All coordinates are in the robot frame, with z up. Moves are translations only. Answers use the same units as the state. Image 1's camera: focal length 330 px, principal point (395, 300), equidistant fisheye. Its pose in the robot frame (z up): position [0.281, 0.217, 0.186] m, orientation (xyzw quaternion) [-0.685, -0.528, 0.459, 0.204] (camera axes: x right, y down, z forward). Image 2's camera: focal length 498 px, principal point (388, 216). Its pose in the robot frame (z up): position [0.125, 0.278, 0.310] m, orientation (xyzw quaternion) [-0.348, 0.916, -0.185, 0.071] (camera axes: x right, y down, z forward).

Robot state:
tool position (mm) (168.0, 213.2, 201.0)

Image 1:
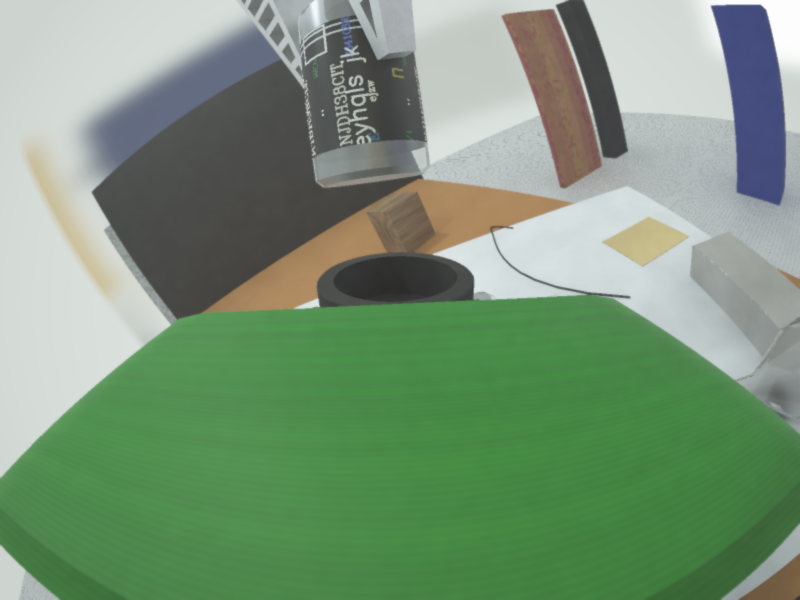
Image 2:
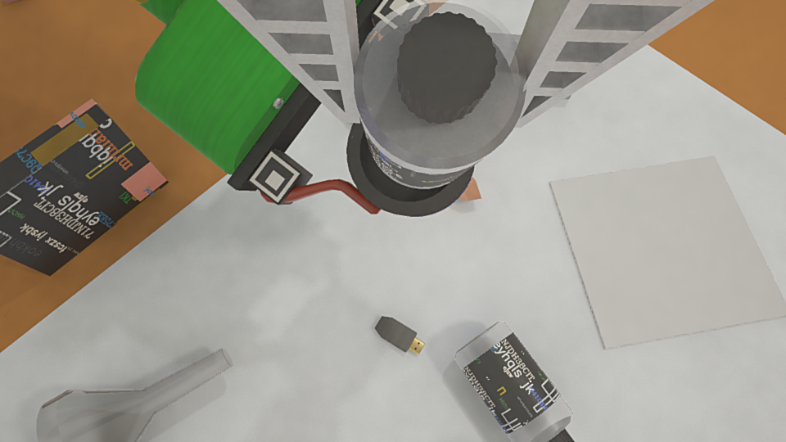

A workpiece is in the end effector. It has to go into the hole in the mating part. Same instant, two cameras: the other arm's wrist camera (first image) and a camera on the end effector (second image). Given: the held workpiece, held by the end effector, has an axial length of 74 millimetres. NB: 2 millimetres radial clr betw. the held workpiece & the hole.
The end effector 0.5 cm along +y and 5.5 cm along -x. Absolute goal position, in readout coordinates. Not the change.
(113.0, 218.2, 201.0)
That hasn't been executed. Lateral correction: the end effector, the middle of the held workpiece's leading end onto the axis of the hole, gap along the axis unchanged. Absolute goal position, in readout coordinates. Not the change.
(173.9, 218.6, 199.5)
